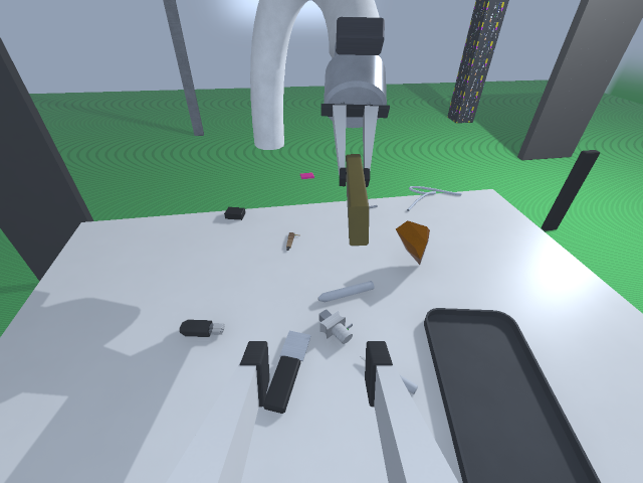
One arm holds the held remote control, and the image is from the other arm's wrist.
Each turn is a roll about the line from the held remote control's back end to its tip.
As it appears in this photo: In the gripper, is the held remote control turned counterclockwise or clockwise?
counterclockwise

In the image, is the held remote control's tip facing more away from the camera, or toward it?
toward
